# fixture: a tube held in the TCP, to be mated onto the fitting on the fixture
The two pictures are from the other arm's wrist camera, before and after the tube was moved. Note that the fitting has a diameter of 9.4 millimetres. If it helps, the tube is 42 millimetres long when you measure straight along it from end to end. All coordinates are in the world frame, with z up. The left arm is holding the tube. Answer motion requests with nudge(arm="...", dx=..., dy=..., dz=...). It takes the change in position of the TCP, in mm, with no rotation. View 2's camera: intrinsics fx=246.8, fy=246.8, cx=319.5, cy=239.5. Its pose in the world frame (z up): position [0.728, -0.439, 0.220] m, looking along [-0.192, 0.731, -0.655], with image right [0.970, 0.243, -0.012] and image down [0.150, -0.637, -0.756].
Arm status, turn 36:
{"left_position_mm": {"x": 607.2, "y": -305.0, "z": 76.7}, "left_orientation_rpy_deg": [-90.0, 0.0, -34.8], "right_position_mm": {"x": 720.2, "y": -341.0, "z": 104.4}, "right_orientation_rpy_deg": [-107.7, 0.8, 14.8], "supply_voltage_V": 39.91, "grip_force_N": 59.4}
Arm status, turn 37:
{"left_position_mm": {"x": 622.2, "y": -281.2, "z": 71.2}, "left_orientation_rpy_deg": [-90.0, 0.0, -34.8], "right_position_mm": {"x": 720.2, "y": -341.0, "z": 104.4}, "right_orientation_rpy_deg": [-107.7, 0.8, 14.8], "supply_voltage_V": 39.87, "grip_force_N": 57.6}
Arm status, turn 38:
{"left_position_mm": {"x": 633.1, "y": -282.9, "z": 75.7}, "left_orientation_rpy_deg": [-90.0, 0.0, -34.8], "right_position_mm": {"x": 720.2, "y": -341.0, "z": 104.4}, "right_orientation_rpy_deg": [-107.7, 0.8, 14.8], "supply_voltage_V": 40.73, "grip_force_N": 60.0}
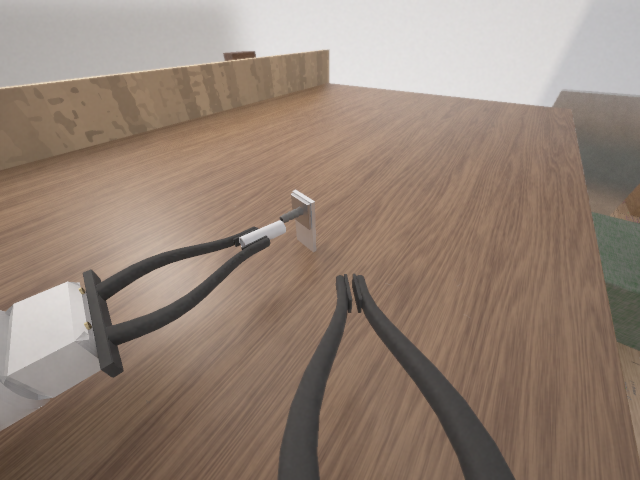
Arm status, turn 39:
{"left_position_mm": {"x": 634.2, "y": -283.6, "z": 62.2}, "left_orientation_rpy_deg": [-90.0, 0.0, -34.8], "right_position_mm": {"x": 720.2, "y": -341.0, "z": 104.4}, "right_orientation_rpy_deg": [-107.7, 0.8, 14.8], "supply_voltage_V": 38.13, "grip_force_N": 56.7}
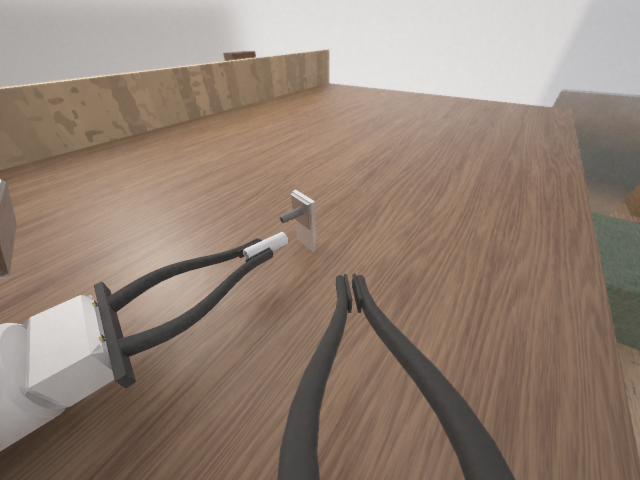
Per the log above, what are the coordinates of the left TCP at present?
{"x": 634.2, "y": -283.6, "z": 62.2}
